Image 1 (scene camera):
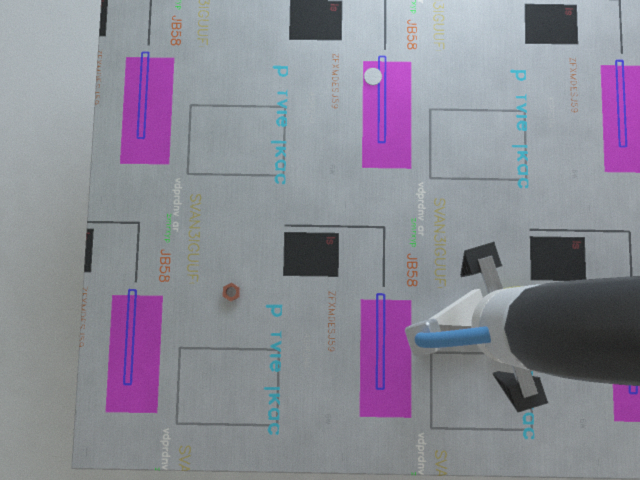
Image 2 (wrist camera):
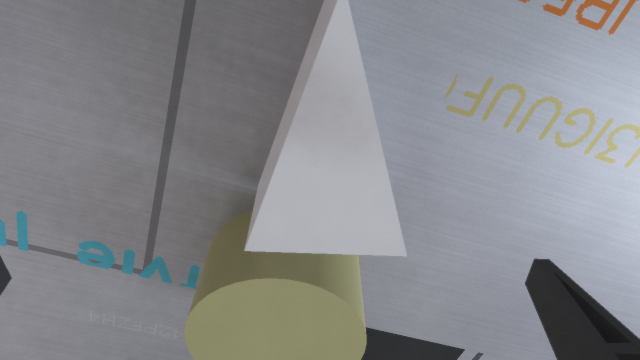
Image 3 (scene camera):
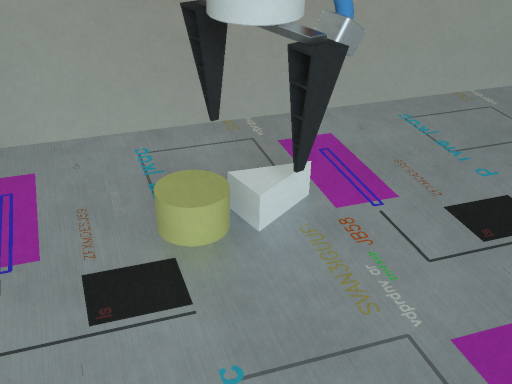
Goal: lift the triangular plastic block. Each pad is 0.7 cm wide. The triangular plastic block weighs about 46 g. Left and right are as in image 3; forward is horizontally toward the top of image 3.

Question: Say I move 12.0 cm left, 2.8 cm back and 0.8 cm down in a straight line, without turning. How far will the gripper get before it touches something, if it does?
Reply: All the way
